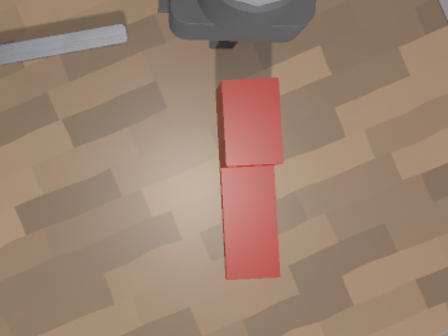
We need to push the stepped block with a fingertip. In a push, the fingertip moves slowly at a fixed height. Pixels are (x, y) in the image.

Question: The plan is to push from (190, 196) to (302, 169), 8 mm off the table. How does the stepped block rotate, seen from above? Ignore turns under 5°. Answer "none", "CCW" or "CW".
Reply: CCW

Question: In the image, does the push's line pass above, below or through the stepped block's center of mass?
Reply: Below it

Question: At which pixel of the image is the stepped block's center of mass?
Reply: (248, 148)

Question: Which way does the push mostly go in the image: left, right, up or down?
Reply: right
